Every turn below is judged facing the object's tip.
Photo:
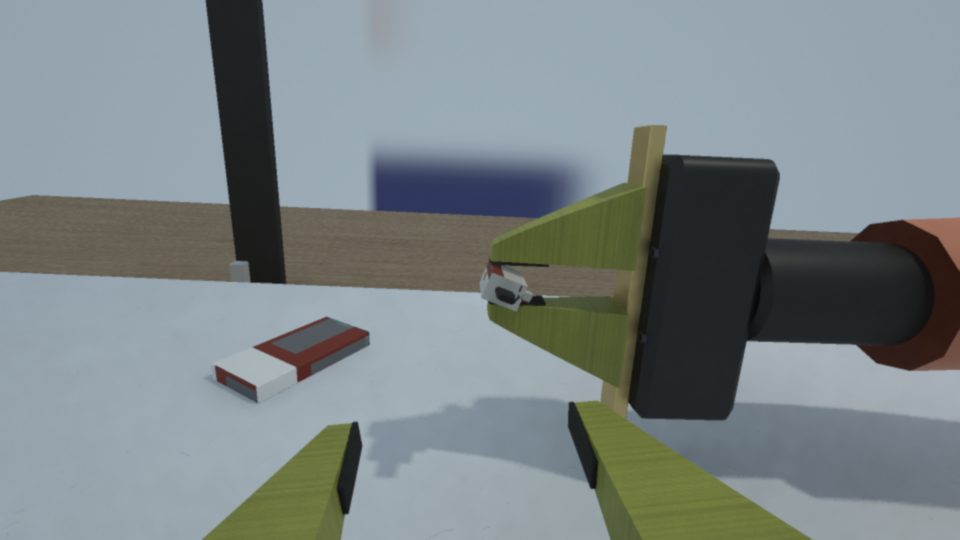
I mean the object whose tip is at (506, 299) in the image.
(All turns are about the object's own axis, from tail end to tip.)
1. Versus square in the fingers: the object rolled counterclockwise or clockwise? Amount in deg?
19° clockwise
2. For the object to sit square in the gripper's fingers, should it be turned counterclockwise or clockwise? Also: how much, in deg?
19° counterclockwise
